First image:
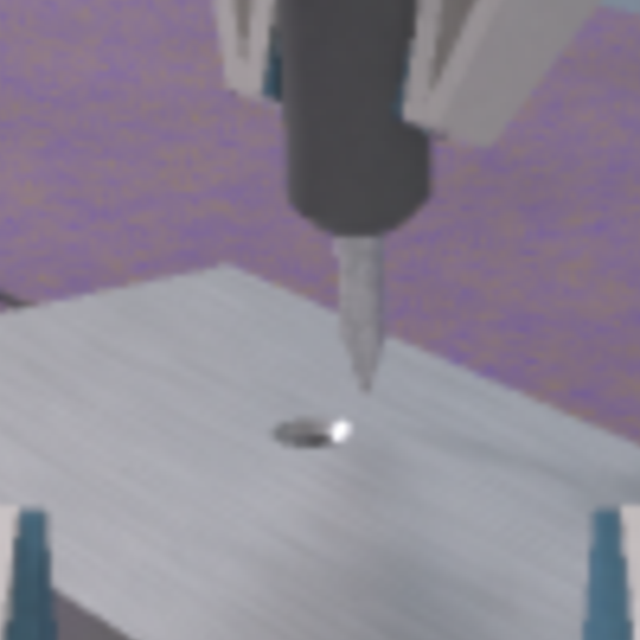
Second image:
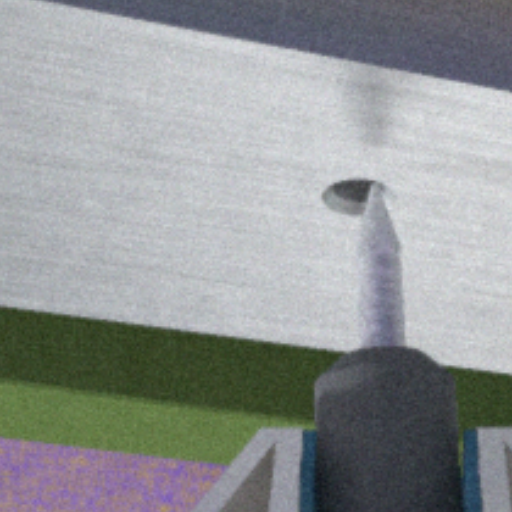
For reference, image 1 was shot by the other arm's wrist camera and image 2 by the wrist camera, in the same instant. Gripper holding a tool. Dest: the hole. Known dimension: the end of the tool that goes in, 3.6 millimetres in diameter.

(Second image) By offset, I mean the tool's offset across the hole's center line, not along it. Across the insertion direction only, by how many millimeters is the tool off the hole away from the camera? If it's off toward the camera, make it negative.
-5.4 mm
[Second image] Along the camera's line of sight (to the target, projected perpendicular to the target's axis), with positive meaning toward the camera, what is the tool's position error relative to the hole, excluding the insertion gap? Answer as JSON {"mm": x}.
{"mm": 5.4}
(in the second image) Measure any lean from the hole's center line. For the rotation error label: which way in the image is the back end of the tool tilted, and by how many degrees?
Right, 3°
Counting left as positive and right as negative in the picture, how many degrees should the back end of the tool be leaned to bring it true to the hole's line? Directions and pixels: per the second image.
3°
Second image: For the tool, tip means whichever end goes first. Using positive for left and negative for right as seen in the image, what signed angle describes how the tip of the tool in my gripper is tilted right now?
3°
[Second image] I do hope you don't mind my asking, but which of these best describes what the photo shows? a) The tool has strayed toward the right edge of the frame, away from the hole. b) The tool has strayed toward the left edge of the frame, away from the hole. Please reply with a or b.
a
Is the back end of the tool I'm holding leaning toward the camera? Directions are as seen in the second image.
No.
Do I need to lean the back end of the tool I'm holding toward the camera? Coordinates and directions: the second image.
Yes.
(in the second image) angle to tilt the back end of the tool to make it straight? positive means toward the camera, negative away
+5°
